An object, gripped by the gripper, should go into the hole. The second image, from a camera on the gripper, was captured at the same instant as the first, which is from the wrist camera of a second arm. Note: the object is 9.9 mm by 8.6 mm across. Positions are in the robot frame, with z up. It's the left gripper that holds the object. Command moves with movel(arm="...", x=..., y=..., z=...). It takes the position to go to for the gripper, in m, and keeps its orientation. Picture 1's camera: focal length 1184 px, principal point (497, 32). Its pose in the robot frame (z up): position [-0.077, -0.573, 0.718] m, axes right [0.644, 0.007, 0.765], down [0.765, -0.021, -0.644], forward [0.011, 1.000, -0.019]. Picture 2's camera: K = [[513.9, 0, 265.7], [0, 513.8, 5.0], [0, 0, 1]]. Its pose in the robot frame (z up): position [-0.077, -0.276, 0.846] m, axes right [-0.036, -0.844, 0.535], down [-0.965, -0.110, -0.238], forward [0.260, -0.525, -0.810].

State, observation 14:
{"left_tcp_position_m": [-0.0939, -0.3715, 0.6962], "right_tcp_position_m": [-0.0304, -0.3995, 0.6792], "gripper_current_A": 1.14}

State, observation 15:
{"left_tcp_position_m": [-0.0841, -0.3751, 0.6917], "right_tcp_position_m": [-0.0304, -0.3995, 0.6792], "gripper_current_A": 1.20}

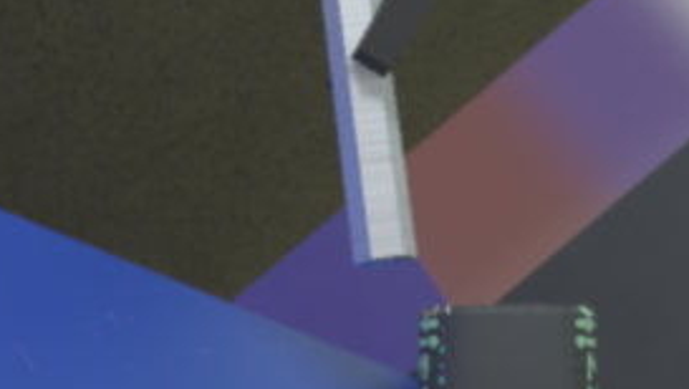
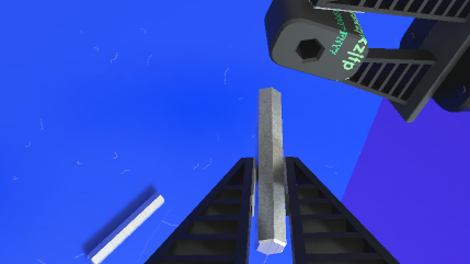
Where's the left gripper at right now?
[-0.0841, -0.3751, 0.6917]
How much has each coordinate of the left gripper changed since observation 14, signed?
[0.0098, -0.0036, -0.0045]
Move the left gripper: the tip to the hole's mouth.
movel(arm="left", x=-0.0682, y=-0.3875, z=0.7027)
